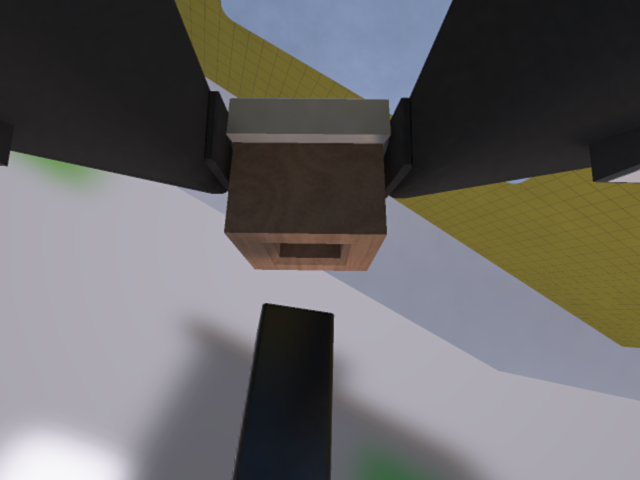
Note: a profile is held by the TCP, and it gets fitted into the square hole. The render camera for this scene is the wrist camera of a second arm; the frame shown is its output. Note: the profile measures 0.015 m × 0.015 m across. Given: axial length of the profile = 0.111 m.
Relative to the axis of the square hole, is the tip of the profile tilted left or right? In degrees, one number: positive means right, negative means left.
+3
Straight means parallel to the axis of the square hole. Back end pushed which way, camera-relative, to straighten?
Away from the camera.
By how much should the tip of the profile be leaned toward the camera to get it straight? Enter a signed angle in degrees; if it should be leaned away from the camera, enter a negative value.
22°
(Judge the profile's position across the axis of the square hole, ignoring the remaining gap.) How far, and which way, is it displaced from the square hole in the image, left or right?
2.9 mm left
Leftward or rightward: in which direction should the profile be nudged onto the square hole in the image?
Rightward
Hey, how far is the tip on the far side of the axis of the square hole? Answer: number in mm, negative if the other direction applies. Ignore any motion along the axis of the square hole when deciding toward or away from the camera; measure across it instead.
-3.6
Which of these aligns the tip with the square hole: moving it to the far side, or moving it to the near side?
far side
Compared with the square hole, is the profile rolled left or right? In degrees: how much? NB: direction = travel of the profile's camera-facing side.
right, 13 deg
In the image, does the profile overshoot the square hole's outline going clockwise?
Yes.
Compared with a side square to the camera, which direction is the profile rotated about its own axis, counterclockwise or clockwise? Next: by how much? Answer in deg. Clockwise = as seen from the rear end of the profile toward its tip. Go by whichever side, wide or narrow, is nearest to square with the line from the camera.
clockwise, 7 deg
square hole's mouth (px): (308, 255)
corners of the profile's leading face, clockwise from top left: (262, 302), (335, 313), (319, 341), (256, 333)
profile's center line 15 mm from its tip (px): (286, 396)
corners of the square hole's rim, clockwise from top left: (270, 245), (344, 246), (340, 264), (279, 263)
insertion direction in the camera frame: [0.02, -0.95, 0.31]
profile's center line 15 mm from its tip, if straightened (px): (290, 398)
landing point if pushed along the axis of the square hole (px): (296, 251)
